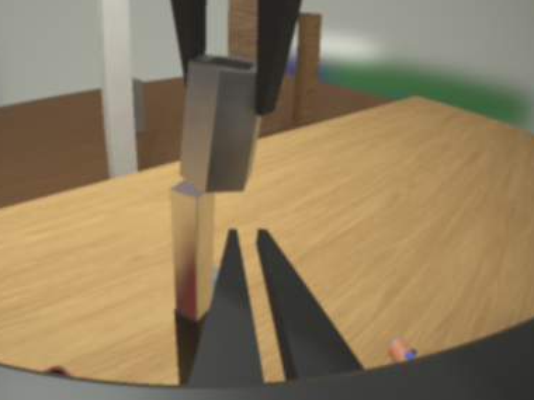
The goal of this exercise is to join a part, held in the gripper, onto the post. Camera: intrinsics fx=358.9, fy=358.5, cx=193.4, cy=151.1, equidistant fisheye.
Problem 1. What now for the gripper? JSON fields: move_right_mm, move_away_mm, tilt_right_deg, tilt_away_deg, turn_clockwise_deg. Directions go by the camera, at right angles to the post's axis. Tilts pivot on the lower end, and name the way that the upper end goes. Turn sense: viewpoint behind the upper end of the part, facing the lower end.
{"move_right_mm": -8.2, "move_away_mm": 8.7, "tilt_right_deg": -6, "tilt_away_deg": 4, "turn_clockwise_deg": 16}
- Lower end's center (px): (216, 175)
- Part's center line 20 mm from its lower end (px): (223, 120)
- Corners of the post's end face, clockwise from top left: (168, 189), (188, 176), (216, 184), (197, 198)
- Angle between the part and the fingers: 7 degrees
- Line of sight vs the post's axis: 62 degrees
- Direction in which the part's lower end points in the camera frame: [-0.09, 0.89, 0.44]
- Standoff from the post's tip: 9.2 mm
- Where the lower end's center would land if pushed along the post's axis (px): (215, 198)
